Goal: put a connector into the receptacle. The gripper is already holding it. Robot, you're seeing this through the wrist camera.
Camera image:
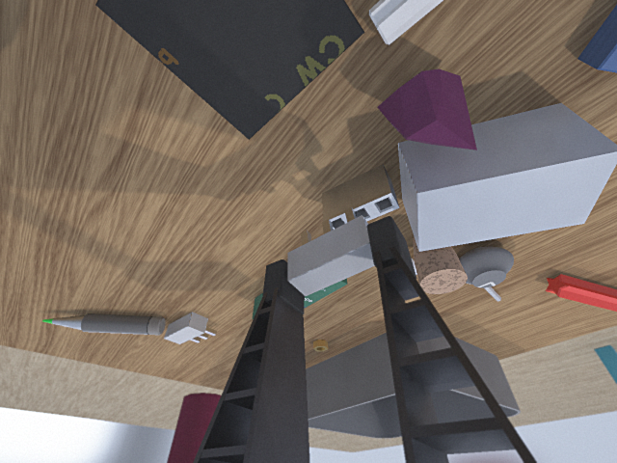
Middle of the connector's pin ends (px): [327, 222]
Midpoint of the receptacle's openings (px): [360, 215]
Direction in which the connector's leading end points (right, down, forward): [-0.06, -0.66, 0.75]
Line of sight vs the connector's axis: 40.2 degrees
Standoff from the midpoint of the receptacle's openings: 1.7 mm
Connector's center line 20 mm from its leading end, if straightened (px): [329, 256]
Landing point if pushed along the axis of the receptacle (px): [327, 220]
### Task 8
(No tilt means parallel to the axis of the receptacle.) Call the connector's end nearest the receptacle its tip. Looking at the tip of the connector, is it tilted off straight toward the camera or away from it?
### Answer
Away
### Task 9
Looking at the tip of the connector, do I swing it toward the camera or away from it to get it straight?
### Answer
Toward
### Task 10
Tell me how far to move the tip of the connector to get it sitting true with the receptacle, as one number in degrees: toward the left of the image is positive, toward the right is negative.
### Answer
-4.5°
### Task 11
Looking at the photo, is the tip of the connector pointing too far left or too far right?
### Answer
It's pointing too far left.
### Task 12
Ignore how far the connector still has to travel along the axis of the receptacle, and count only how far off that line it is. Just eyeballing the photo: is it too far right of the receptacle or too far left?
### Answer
It's too far left.
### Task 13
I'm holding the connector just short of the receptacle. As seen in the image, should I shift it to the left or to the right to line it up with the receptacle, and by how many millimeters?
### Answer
To the right, 15.8 mm
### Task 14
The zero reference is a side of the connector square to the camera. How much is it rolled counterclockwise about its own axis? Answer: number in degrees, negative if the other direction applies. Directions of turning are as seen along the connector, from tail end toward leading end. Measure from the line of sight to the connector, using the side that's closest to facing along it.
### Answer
22.7
